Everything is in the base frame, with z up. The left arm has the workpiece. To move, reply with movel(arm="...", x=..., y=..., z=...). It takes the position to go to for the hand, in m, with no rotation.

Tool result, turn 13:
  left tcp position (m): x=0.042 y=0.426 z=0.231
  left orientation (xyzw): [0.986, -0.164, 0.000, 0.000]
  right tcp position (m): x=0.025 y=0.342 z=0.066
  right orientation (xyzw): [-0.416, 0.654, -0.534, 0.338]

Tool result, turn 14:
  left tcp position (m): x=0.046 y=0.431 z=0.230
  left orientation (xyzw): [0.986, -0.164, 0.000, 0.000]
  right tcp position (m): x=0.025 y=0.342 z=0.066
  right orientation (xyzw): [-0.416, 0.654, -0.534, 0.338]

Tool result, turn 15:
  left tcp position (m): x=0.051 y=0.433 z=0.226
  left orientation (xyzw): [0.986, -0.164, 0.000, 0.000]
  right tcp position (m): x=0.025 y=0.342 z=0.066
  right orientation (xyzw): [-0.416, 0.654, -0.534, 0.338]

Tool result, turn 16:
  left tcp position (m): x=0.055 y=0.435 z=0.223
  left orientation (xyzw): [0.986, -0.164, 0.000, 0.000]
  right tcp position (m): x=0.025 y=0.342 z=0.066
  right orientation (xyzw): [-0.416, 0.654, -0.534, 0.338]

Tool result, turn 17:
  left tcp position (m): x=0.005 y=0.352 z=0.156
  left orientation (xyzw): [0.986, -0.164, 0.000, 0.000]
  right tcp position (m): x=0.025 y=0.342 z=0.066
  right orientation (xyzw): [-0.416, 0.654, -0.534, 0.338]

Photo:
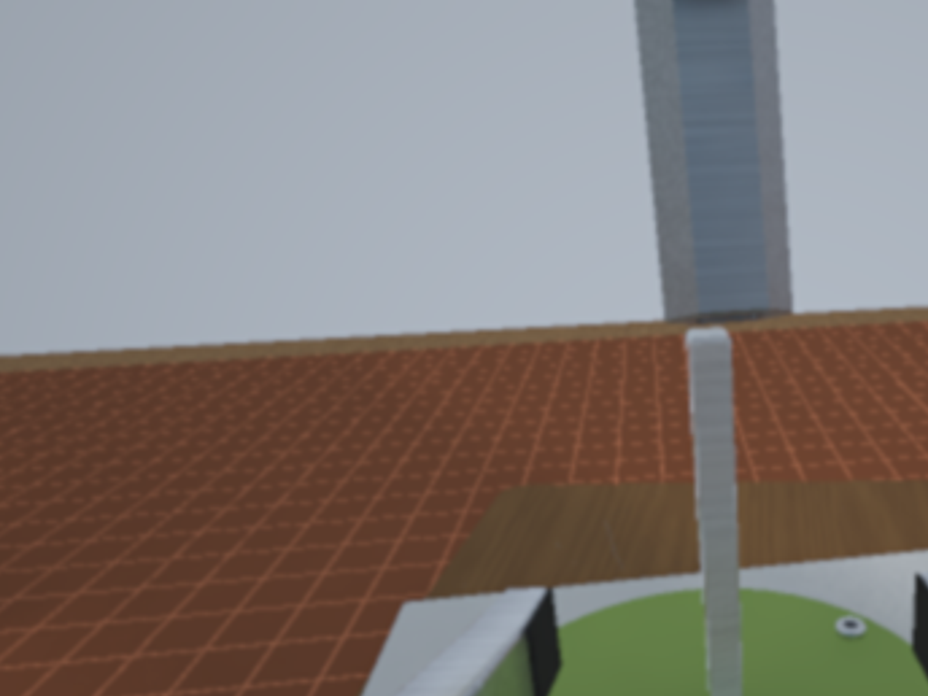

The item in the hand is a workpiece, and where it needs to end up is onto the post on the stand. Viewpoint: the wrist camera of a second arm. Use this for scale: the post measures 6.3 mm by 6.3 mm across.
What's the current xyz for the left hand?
x=0.005 y=0.352 z=0.156
